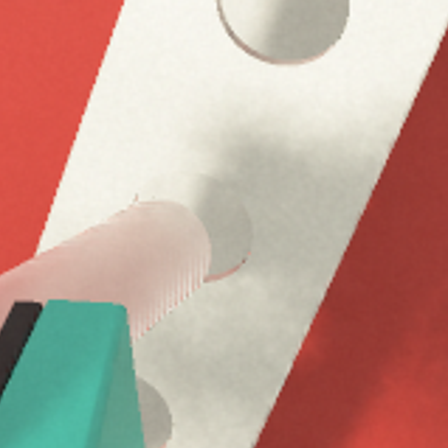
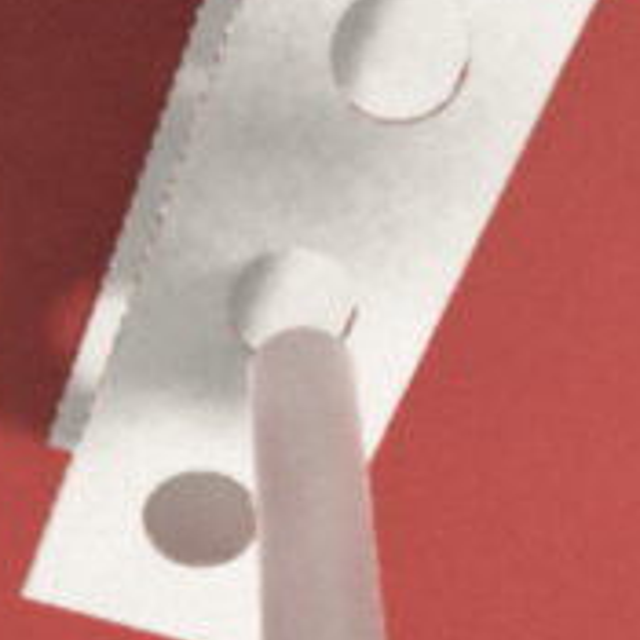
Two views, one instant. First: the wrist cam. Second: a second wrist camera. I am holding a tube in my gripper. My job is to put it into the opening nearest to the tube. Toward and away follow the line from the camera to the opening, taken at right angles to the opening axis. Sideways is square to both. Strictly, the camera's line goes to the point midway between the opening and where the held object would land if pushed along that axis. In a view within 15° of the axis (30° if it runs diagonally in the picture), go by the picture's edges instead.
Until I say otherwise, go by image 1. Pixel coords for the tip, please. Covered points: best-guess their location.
(162, 248)
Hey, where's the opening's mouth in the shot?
(191, 227)
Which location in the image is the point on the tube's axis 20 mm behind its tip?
(98, 291)
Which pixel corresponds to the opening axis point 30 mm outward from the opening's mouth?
(104, 376)
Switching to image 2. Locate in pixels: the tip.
(302, 362)
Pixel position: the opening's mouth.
(292, 308)
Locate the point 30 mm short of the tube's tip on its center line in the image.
(319, 602)
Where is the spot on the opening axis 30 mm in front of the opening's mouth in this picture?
(307, 460)
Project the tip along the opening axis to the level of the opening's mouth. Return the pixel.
(298, 324)
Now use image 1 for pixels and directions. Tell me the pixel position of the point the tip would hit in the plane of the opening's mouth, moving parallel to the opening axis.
(184, 212)
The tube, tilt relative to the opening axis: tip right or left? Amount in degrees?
right, 8°
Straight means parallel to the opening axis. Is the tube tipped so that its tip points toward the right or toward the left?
Its tip points toward the right.
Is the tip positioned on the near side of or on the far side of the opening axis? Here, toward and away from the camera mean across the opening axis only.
near side
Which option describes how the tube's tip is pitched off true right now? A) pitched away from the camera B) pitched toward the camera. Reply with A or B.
A
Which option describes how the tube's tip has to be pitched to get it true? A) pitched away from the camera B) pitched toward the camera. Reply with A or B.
B
